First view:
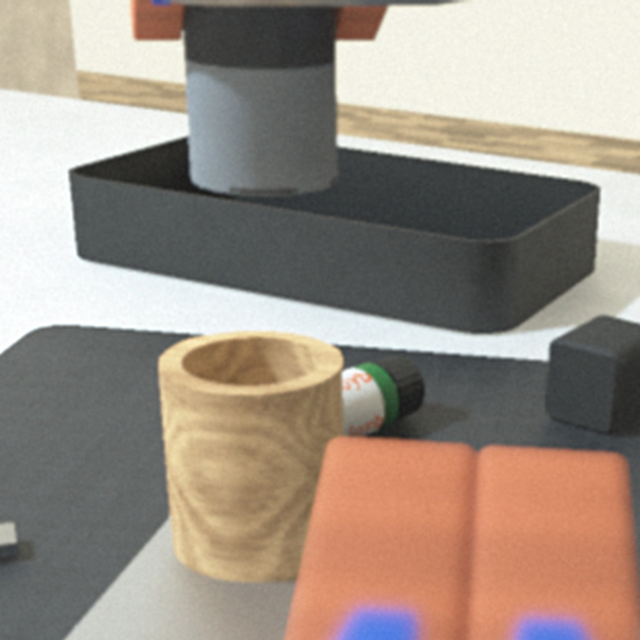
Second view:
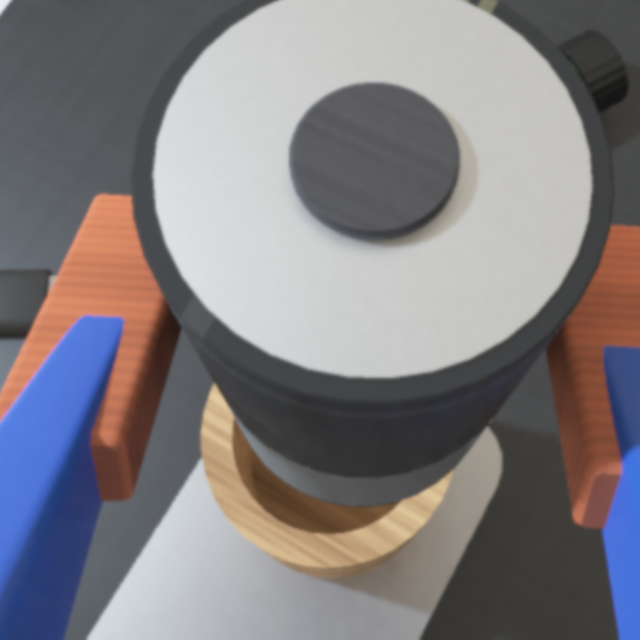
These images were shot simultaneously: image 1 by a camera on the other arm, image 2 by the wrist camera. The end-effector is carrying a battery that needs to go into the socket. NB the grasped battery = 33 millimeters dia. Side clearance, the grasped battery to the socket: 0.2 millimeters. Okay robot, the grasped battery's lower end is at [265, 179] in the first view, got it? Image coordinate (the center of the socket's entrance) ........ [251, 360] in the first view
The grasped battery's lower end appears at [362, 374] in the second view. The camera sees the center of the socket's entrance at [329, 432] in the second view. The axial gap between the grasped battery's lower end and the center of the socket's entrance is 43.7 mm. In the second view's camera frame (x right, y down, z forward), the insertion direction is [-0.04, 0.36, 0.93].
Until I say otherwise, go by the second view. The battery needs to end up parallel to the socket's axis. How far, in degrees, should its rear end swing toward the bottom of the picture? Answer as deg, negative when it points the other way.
0.0
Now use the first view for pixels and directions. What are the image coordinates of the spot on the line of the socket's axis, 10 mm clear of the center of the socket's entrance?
[250, 320]
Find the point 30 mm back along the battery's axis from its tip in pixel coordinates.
[260, 41]
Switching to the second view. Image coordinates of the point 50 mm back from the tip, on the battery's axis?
[370, 225]
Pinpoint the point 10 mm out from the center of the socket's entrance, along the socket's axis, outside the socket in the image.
[328, 421]
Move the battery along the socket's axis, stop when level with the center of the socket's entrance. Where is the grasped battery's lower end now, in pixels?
[358, 434]
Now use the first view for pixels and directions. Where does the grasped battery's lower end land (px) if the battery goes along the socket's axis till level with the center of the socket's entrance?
[272, 359]
